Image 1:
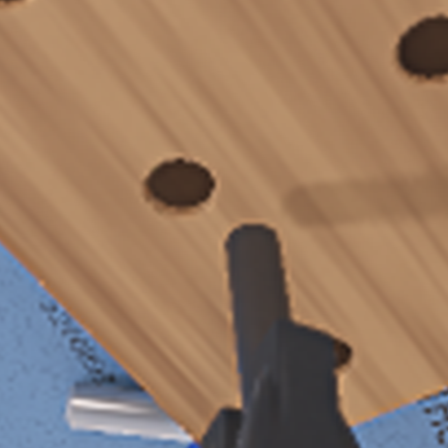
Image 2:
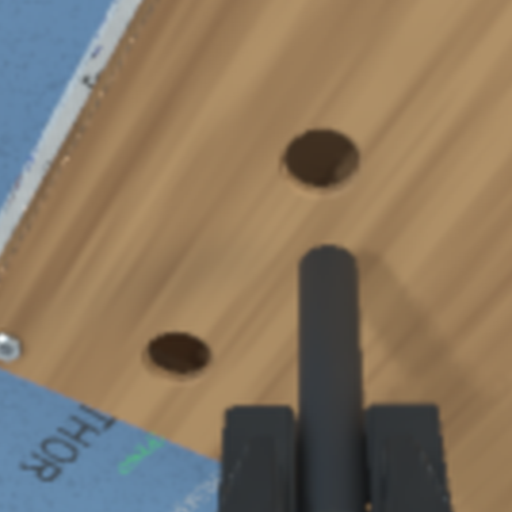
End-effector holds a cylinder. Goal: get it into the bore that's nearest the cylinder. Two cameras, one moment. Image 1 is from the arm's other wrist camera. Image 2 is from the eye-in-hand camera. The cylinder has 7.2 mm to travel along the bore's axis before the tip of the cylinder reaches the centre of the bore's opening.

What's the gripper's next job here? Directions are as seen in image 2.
Tilt the cylinder's tail end 6° towards the camera, pivoting on its leading end. Move the cylinder 10.4 mm towards the camera. Then push it straight in.
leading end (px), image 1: [252, 244]
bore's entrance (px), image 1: [180, 189]
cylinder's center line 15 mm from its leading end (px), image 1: [263, 324]
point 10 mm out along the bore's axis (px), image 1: [177, 234]
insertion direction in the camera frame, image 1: [0.07, -0.61, 0.79]
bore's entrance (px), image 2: [321, 164]
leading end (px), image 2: [328, 266]
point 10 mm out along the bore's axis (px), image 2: [322, 211]
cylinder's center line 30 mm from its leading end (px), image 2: [332, 463]
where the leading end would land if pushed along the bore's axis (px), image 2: [327, 232]
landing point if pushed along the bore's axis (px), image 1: [251, 212]
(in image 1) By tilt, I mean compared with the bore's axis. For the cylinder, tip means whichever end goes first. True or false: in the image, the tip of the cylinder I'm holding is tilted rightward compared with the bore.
False
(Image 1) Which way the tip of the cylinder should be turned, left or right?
It should be turned to the right.
